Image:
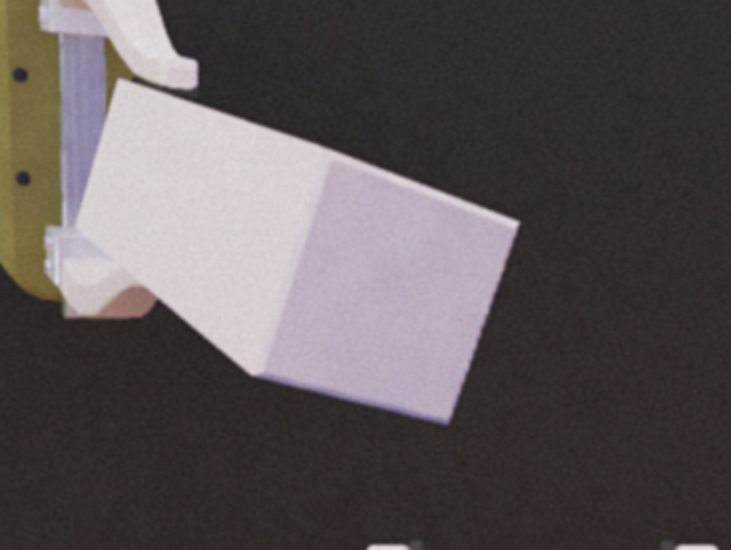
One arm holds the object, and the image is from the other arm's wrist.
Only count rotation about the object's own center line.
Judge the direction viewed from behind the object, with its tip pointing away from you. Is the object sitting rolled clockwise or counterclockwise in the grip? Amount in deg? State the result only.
16 degrees counterclockwise
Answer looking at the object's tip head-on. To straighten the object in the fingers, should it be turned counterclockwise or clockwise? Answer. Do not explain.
Counterclockwise
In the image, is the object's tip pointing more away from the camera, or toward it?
Toward
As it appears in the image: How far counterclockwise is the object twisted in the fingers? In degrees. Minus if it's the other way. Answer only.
-16
